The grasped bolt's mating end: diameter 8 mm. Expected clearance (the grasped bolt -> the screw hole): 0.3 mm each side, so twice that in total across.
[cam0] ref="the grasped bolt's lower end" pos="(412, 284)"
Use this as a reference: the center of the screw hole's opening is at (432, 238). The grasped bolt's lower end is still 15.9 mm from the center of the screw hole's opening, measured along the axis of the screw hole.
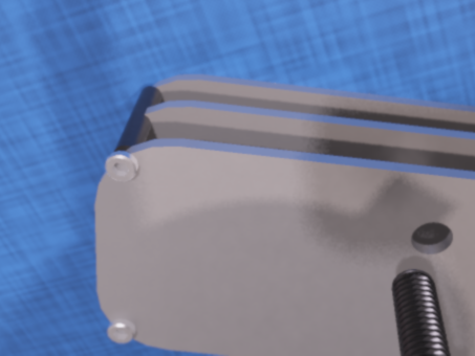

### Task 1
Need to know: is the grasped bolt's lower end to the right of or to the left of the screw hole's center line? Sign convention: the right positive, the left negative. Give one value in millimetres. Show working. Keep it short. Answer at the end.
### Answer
Tip at (412, 284), screw hole at (432, 238)
Gap along the axis ≈ 15.9 mm
Pushed straight in, it lands at (401, 227)
Its miss has a component of 27.5 px to the left
Scale that way ≈ 4.98 px/mm
Offset = 27.5 / 4.98 = 5.5 mm
Final answer: -5.5
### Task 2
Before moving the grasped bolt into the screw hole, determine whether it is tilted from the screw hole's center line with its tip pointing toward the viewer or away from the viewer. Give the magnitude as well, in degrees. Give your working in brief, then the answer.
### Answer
If it were straight, the grasped bolt would be seen about 45° from end-on
It's seen about 43° from end-on
Its rear end leans 45 - 43 = 2° toward the viewer, so its tip points away from the viewer
Final answer: 2° away
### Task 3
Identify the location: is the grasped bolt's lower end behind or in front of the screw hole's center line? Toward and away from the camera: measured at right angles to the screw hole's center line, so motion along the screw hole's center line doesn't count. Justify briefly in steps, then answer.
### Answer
Tip at (412, 284), screw hole at (432, 238)
Gap along the axis ≈ 15.9 mm
Pushed straight in, it lands at (401, 227)
Its miss has a component of 16.5 px toward the viewer
Scale that way ≈ 3.8 px/mm
Offset = 16.5 / 3.8 = 4.3 mm
Final answer: In front
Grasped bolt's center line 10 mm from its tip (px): (420, 326)
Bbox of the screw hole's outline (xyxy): [411, 222, 453, 254]
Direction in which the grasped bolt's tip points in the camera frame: [0.05, -0.46, 0.89]
